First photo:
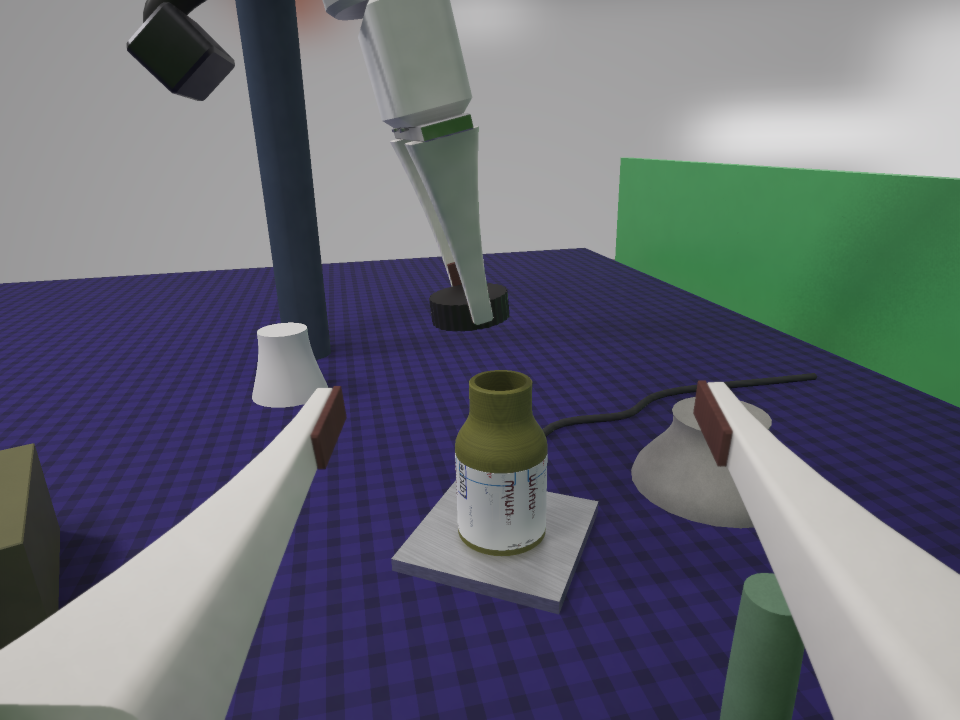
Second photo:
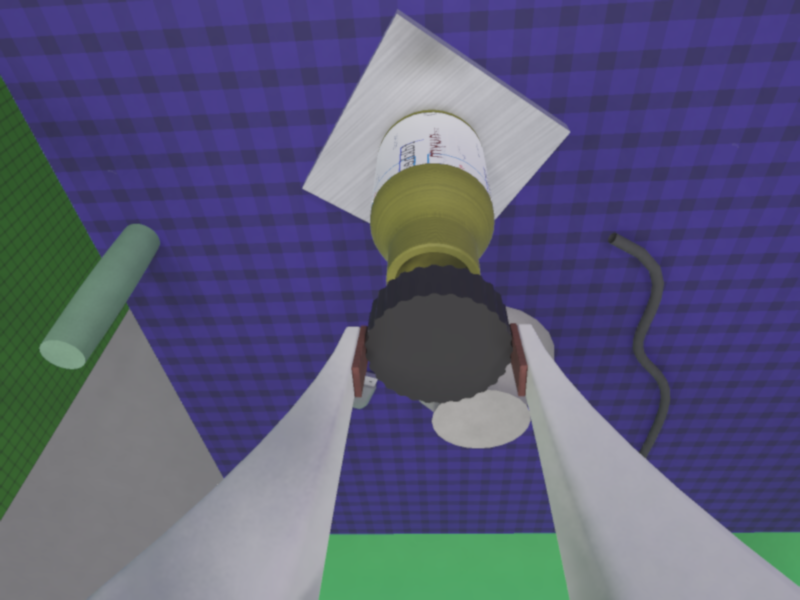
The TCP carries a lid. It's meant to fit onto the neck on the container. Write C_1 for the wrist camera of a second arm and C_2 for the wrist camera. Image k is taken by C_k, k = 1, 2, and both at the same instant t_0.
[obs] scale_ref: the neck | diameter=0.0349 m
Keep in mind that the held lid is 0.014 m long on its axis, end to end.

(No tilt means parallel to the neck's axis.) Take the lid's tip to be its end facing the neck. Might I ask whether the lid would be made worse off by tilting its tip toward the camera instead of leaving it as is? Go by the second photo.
No

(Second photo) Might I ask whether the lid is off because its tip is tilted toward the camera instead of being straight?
No

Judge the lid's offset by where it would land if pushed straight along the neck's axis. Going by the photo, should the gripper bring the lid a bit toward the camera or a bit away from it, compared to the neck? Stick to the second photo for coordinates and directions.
A bit away from the camera, 15.4 mm.

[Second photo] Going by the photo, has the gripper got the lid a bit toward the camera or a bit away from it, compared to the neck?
A bit toward the camera, 15.4 mm.

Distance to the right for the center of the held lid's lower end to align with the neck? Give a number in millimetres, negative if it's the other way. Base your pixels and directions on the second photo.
-1.1
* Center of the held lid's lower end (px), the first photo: [471, 318]
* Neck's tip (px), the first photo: [500, 380]
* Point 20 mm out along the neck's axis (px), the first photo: [500, 346]
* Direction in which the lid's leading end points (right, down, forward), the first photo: [0.11, 0.93, 0.36]
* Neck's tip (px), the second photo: [433, 283]
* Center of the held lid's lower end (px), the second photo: [437, 322]
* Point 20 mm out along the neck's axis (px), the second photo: [434, 321]
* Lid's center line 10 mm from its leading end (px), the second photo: [438, 344]
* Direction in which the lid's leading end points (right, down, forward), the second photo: [0.03, -0.60, 0.80]
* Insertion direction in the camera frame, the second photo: [0.02, -0.67, 0.74]
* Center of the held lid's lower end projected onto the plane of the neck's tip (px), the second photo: [435, 249]
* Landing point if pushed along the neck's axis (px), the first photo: [472, 383]

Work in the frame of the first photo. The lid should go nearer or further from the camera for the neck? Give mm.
Further, 2.5 mm.

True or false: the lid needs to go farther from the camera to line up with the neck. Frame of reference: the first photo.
True
